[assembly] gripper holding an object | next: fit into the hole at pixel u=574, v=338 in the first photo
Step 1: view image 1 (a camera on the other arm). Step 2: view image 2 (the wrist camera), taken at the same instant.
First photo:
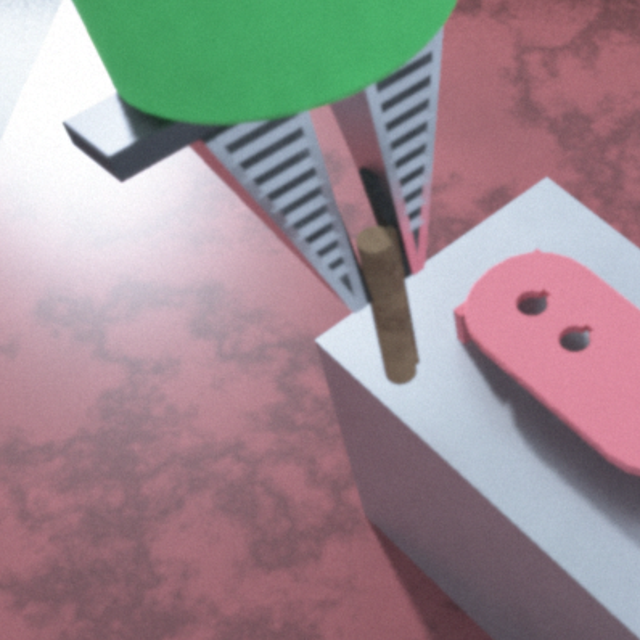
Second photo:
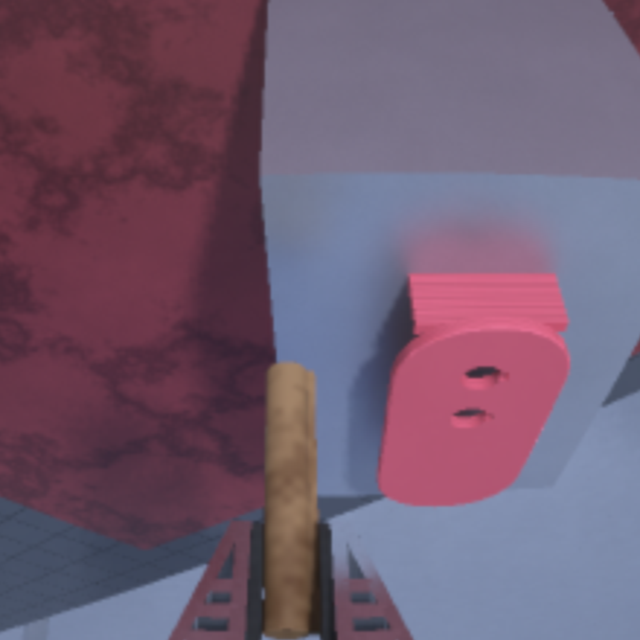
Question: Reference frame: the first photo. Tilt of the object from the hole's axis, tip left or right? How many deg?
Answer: 0°
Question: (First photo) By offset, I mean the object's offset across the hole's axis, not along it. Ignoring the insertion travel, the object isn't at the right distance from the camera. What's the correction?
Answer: Move it farther from the camera.
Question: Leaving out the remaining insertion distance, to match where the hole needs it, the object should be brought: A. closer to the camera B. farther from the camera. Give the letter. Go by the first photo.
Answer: B
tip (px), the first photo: (401, 372)
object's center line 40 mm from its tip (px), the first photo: (379, 268)
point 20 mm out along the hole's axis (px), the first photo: (573, 289)
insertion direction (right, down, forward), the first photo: [-0.04, 0.54, 0.84]
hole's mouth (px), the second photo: (468, 418)
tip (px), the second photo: (287, 372)
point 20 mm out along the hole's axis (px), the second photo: (480, 502)
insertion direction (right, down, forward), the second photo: [0.00, -0.83, 0.56]
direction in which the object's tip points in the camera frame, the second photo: [0.00, -0.83, 0.56]
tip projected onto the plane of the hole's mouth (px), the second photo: (287, 365)
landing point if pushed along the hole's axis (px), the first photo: (401, 376)
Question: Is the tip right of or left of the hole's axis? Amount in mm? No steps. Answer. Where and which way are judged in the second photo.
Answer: left, 35.7 mm
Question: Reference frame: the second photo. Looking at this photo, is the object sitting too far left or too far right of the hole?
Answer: It's sitting too far left.
